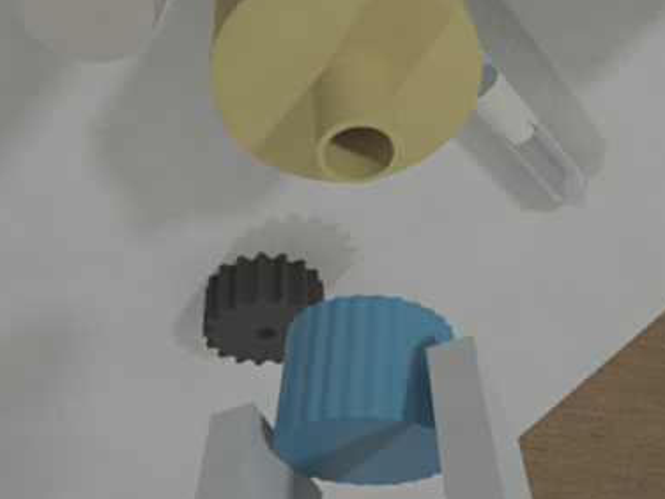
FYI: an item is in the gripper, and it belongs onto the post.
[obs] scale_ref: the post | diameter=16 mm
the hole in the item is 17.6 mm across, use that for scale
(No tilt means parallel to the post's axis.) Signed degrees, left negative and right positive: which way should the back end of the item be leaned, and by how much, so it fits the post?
+9°
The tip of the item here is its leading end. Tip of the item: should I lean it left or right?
Left.
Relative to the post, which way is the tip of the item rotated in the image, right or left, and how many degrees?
Right, 9 degrees
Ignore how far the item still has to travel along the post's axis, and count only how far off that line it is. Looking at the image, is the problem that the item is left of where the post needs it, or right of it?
It's left of it.
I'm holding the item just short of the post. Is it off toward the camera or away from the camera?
It's off toward the camera.
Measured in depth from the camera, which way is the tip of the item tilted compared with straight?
Toward the camera
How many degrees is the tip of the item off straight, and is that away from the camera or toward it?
3°, toward the camera
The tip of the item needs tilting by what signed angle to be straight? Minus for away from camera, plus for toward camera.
-3°
